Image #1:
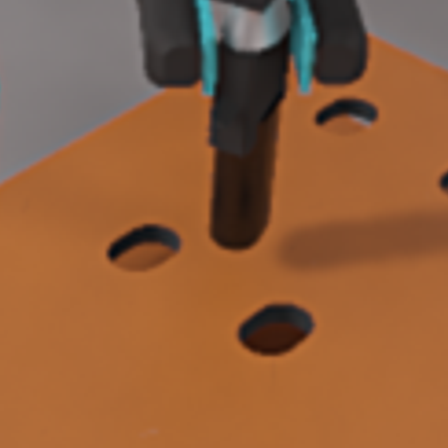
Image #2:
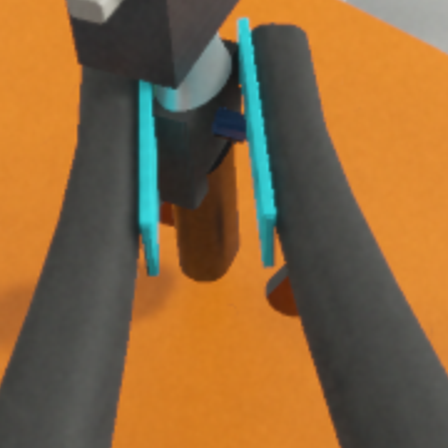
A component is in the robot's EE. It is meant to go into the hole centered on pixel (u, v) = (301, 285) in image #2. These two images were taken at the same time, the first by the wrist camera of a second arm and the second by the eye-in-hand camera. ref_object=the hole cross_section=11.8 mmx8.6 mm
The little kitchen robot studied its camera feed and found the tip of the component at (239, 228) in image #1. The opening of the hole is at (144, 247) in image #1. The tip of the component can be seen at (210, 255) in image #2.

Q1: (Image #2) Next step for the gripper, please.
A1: Twist the component 19 degrees clockwise, as seen from its upper end. Move the component 13.4 mm right and 1.6 mm to the near side. Then slide it straight in.

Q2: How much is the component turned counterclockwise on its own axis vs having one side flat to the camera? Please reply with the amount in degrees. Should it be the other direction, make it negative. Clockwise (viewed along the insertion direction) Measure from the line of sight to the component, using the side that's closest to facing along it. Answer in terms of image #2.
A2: -29

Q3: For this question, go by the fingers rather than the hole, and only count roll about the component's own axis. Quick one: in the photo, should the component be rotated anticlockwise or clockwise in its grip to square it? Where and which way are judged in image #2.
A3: It should be rotated anticlockwise in its grip.

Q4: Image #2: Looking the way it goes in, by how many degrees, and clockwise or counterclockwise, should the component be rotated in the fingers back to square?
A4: It should be rotated 28° counterclockwise back to square.
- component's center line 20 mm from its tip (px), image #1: (248, 115)
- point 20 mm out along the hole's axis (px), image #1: (146, 134)
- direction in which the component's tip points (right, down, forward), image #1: [-0.07, 0.80, 0.59]
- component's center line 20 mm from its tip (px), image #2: (201, 160)
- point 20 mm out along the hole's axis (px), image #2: (304, 198)
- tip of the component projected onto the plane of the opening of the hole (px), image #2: (211, 276)
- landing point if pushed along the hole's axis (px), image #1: (237, 257)
